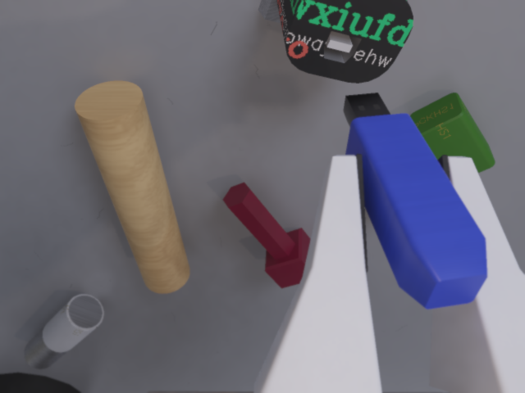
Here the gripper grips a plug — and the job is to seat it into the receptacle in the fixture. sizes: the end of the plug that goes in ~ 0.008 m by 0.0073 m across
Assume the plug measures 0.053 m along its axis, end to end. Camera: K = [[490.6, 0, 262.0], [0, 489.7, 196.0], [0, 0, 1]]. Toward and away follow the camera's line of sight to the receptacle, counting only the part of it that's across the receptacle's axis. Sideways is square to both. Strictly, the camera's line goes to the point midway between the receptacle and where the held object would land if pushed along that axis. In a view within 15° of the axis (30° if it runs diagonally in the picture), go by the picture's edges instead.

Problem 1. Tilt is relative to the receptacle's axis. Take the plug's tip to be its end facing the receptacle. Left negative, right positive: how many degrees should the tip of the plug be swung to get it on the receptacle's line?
6.1°
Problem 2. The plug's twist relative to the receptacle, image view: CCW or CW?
CCW
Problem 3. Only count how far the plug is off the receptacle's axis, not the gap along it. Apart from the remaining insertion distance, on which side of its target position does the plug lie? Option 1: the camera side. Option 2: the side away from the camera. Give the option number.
2
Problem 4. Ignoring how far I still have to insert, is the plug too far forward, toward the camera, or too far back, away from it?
It's too far back.
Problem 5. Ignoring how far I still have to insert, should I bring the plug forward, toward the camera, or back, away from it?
I should bring it forward.
